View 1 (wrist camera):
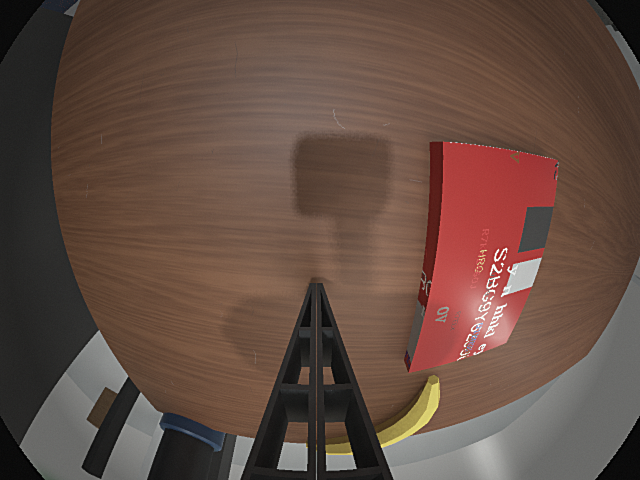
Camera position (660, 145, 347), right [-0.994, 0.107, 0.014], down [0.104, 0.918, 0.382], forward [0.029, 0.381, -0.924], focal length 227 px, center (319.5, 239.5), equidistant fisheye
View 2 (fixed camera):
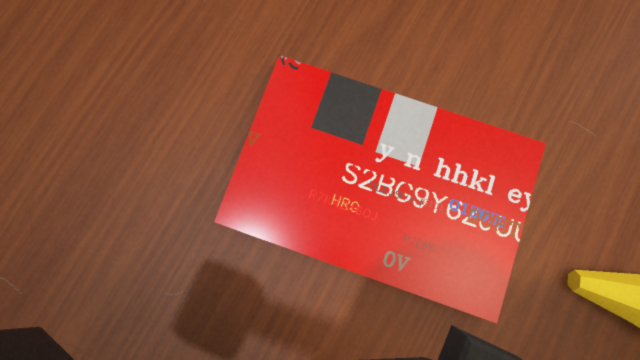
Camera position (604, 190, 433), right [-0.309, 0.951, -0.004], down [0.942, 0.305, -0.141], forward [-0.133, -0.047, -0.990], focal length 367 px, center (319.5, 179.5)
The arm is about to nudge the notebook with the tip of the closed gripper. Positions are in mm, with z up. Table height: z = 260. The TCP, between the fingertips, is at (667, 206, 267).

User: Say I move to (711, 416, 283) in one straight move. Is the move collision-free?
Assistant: Yes
